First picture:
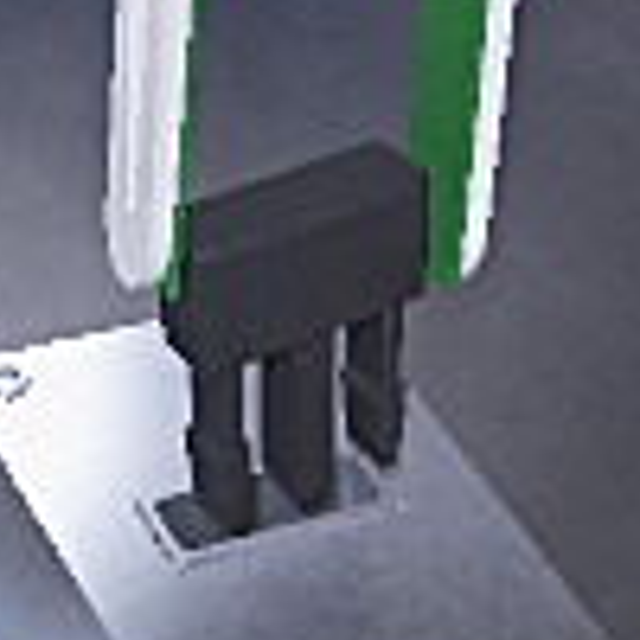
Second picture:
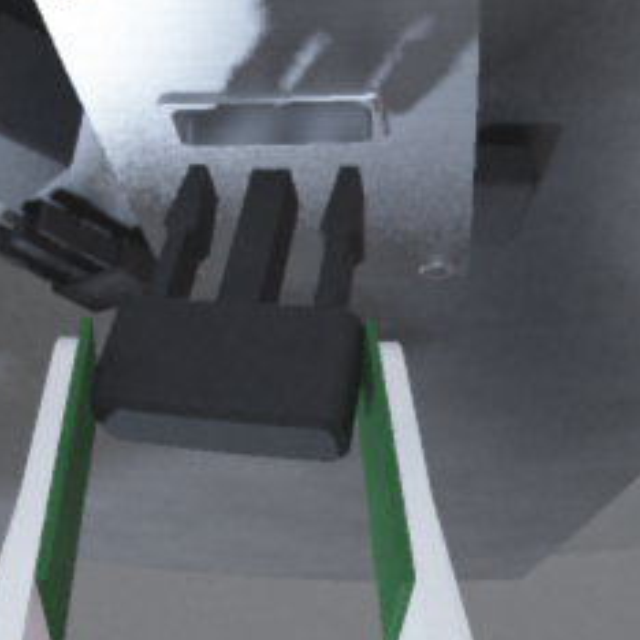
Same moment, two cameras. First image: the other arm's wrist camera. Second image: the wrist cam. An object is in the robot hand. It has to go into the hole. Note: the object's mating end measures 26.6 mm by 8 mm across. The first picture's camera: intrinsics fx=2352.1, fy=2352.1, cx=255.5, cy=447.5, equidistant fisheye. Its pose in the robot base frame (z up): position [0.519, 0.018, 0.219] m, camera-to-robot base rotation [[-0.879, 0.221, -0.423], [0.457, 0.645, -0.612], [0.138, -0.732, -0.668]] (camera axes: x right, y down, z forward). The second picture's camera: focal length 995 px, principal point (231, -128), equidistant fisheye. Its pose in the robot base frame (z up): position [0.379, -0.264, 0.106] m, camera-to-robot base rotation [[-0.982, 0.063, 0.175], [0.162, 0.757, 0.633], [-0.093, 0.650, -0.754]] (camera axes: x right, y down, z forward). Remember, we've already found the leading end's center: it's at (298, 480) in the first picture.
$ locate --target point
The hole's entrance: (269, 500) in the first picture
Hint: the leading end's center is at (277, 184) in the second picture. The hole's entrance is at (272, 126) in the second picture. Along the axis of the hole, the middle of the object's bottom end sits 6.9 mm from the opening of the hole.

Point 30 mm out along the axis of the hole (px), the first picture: (307, 308)
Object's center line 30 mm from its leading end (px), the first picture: (295, 265)
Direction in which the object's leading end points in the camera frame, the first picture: [0.02, 0.79, 0.61]
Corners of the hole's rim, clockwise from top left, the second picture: (168, 109), (370, 103), (374, 142), (181, 146)
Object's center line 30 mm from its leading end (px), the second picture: (230, 369)
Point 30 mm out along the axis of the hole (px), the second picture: (255, 322)
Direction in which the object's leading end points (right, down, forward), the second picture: [0.21, -0.53, 0.82]
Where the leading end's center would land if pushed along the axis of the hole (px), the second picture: (280, 143)
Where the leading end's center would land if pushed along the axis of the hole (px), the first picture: (289, 522)
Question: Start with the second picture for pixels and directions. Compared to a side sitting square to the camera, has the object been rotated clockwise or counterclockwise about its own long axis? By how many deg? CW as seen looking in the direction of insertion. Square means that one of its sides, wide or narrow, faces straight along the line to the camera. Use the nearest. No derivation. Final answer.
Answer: Counterclockwise, 19.3°
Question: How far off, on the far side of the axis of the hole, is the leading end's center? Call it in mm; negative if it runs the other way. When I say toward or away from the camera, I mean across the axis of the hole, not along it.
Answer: 4.0
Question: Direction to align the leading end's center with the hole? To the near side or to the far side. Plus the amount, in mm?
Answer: Near side, 4.0 mm
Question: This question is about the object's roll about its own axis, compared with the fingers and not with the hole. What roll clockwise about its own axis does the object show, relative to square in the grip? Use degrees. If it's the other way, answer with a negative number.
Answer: -13.2
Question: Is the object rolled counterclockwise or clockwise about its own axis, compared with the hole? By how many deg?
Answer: Counterclockwise, 4.6°
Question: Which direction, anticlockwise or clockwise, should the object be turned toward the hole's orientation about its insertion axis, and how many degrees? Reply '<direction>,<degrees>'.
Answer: clockwise,4.6
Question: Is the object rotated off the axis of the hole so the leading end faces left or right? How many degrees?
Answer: Right, 7.1°
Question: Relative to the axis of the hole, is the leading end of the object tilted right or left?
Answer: Right
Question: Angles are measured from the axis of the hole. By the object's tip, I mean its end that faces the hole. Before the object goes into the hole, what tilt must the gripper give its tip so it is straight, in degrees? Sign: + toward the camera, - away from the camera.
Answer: +7.5°
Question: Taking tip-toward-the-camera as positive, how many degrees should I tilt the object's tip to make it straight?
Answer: 7.5 degrees
